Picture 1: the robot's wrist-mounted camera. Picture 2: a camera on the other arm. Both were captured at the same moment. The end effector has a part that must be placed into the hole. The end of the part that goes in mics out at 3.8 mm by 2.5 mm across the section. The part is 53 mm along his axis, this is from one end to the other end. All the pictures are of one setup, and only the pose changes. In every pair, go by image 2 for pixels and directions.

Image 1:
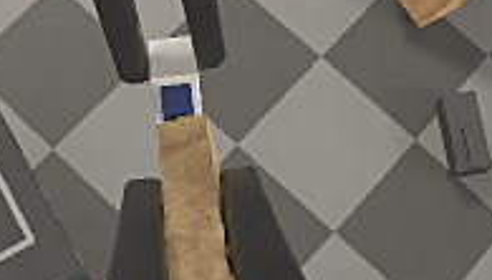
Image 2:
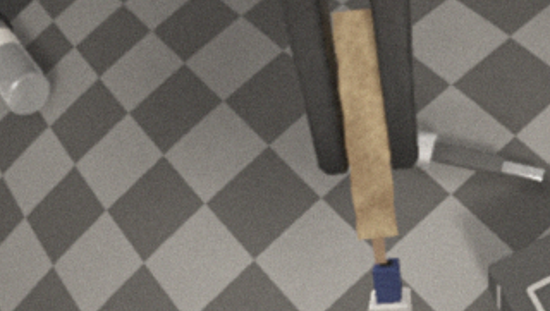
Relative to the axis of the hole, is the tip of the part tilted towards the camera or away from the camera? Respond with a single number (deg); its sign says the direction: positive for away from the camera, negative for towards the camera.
0

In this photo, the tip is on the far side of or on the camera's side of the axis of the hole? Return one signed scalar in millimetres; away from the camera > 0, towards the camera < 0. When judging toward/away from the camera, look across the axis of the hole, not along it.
0

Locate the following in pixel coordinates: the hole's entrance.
[385, 263]

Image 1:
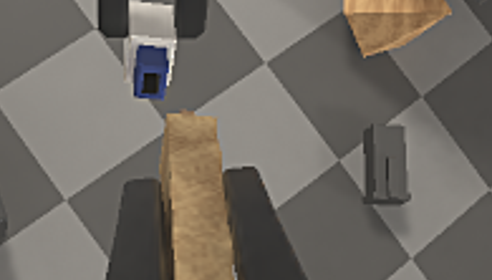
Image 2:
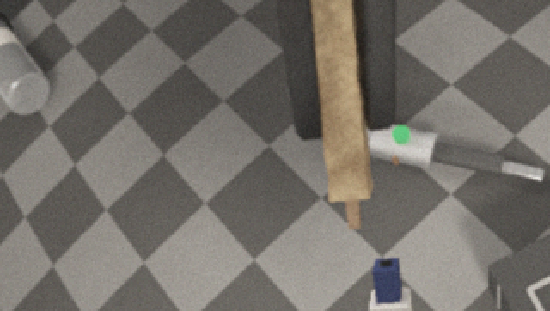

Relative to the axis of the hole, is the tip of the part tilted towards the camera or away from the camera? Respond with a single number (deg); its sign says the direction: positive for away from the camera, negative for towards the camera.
-3

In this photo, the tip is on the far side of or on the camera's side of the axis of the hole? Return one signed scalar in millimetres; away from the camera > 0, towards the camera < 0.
+2

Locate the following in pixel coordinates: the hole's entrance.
[385, 263]

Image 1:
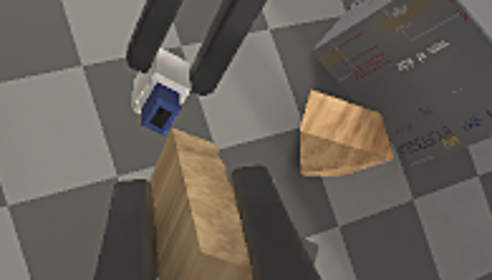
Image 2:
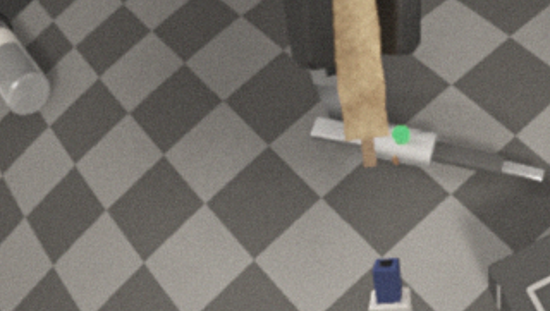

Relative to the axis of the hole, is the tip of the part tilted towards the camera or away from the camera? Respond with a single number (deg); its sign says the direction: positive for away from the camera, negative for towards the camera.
+9

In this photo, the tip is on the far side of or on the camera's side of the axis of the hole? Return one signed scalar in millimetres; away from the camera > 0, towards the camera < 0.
-6

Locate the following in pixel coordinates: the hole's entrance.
[385, 263]

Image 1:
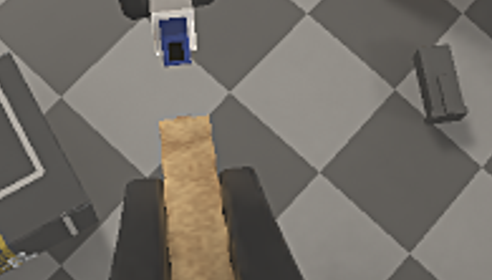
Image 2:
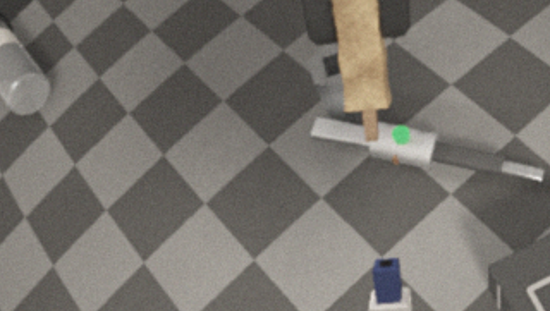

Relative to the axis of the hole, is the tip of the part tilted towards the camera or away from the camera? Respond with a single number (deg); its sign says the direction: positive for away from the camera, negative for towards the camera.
0

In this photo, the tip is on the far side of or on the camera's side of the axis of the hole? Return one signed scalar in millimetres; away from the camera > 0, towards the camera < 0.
0

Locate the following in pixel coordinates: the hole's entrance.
[385, 263]

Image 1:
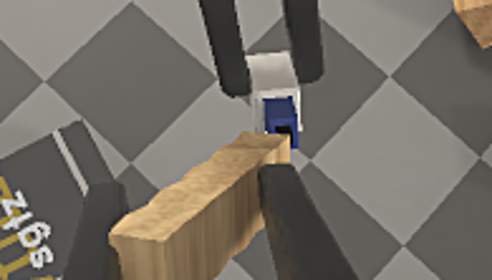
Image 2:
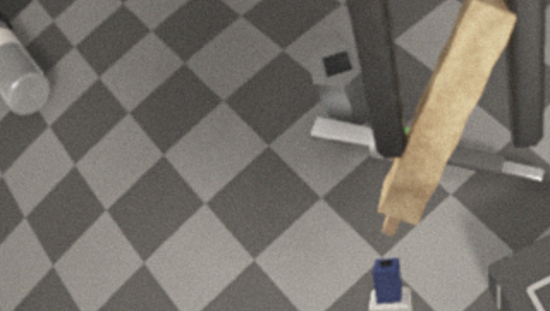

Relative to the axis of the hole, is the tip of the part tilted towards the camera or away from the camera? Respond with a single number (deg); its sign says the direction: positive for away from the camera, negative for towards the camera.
+19

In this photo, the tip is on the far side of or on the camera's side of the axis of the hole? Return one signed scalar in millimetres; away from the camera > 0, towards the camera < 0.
-1

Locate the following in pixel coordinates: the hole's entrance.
[385, 263]
